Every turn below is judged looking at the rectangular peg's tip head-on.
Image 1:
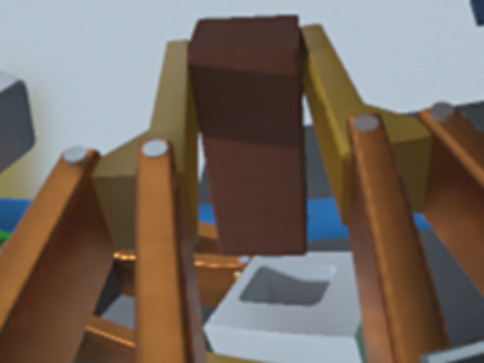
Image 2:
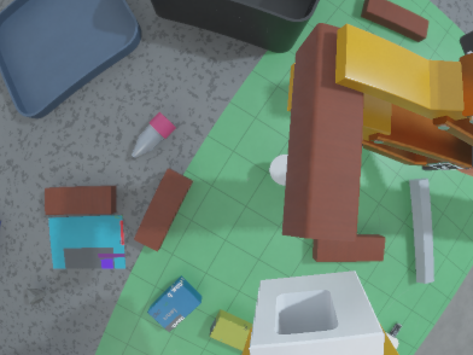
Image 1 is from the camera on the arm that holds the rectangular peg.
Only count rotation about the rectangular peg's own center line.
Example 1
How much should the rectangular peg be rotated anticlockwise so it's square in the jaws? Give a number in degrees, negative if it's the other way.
-10
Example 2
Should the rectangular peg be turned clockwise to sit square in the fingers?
Yes
